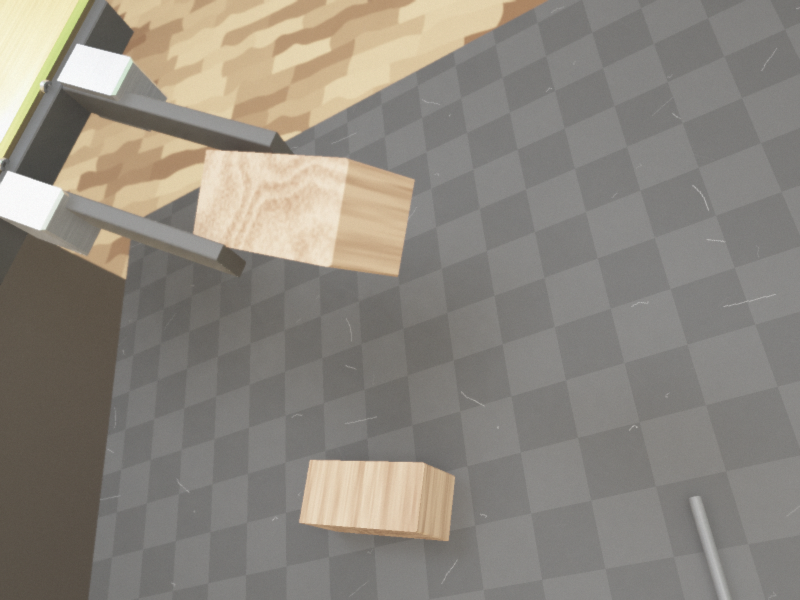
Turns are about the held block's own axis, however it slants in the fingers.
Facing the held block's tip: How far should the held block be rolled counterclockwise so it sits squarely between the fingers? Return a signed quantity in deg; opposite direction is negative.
-19
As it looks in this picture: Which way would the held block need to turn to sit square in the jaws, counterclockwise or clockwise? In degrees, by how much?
Clockwise, 19 deg
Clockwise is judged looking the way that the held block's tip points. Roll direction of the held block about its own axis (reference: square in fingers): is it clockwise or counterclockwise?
Clockwise
